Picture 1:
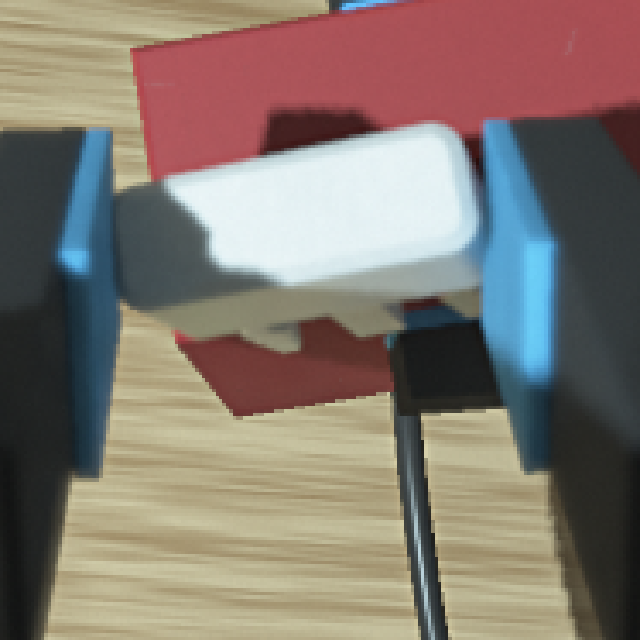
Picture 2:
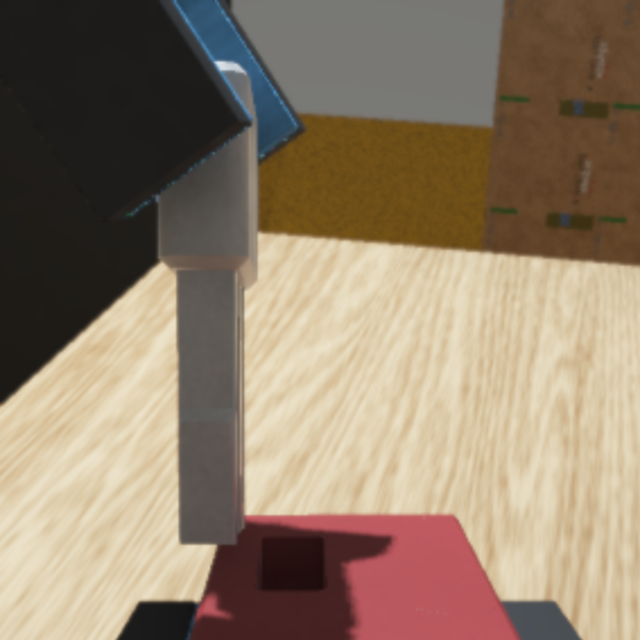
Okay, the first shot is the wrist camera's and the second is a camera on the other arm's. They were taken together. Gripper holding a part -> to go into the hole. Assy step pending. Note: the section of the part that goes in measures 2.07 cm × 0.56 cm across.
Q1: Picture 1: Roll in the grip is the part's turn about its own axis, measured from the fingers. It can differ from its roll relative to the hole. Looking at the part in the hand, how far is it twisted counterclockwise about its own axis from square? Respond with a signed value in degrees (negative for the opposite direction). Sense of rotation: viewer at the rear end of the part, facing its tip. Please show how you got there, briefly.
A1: Across its tip, its midline runs from (274, 321) to (482, 281)
Square in the fingers, that would run from (272, 306) to (484, 297)
So it's rolled about 8° counterclockwise
=> 8

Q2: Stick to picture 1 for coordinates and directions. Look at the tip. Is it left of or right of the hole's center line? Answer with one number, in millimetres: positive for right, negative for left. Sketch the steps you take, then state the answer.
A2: Tip at (377, 301), hole at (407, 207)
Gap along the axis ≈ 1.8 mm
Pushed straight in, it lands at (377, 305)
Its miss has a component of 33.3 px left
Scale that way ≈ 11.26 px/mm
Offset = 33.3 / 11.26 = 3.0 mm
=> -3.0

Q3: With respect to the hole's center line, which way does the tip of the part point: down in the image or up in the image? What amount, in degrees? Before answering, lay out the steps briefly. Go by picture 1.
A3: Tip at (377, 301)
30 mm back along its center line: (320, 249)
If it were straight, that would be at (375, 240)
The difference has a component of 7.6 px down in the image
At about 13.63 px/mm, that's 7.6 / 13.63 = 0.6 mm
Its rear end leans asin(0.6 / 30) = 1° that way, so its tip points up in the image
=> up, 1 degree

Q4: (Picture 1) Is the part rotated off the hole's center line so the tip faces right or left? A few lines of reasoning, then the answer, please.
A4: Tip at (377, 301)
30 mm back along its center line: (320, 249)
If it were straight, that would be at (375, 240)
The difference has a component of 54.8 px left
At about 13.71 px/mm, that's 54.8 / 13.71 = 4.0 mm
Its rear end leans asin(4.0 / 30) = 8° that way, so its tip points right
=> right

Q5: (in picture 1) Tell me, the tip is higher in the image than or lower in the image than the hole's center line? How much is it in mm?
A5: lower, 8.6 mm
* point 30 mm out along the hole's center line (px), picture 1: (411, 129)
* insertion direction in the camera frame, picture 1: [0.10, 0.30, 0.95]
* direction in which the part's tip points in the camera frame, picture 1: [0.23, 0.27, 0.93]
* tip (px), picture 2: (214, 534)
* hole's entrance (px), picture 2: (291, 561)
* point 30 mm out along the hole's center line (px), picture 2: (289, 258)
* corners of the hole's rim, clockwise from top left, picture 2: (262, 536), (324, 536), (326, 591), (254, 591)
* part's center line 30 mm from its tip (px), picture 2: (212, 241)
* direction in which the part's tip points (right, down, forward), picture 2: [0.00, 0.99, 0.10]
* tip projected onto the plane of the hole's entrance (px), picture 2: (215, 551)

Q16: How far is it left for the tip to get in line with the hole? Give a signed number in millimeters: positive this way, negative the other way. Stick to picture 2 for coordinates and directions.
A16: -7.9

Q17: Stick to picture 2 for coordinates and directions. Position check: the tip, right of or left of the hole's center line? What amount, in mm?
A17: left, 7.9 mm
